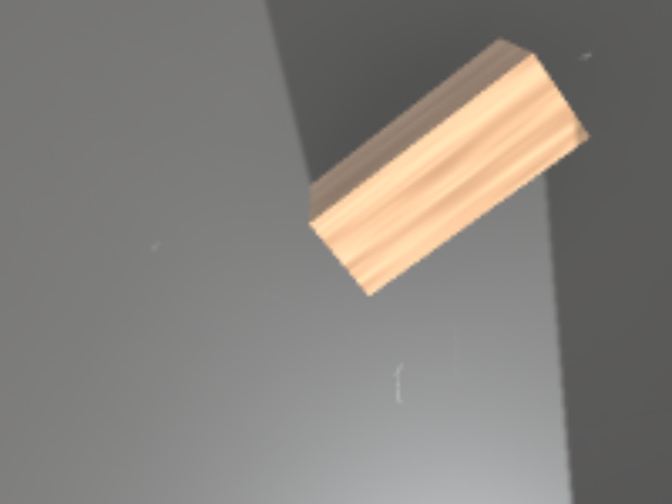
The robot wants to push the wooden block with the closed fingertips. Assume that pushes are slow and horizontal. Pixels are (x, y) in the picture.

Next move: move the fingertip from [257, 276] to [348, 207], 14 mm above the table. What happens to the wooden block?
It slides along with almost no turn.
